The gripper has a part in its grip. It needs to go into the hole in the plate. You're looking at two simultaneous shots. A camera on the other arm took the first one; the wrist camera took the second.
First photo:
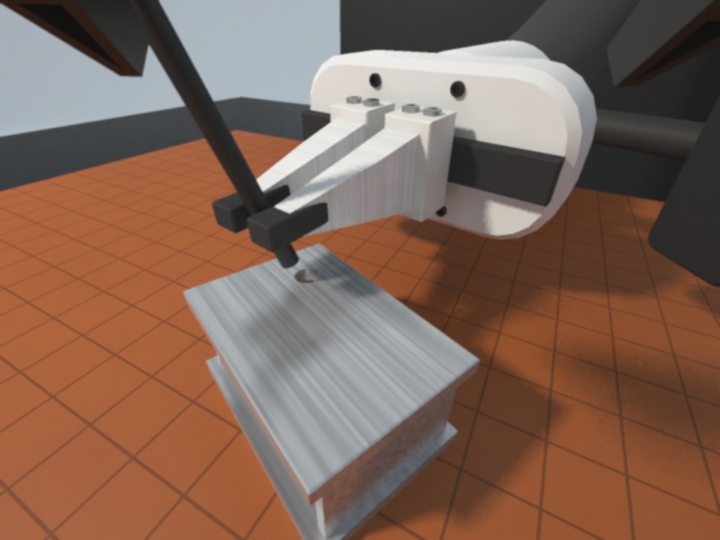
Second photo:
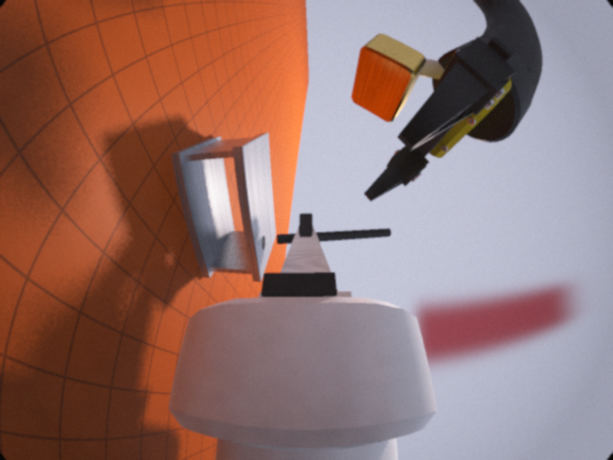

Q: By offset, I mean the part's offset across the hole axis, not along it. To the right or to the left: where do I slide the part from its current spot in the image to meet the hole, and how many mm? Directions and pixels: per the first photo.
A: To the right, 4.6 mm
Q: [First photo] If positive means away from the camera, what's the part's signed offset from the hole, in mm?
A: -1.7 mm
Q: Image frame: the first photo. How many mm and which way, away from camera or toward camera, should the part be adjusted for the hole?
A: 1.7 mm away from the camera.
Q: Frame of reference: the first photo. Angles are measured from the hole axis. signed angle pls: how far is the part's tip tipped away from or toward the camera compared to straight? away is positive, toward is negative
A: +3°
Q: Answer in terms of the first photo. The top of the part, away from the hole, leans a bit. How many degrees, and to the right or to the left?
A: 19° to the left
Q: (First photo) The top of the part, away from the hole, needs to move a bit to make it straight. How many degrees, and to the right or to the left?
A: 19° to the right
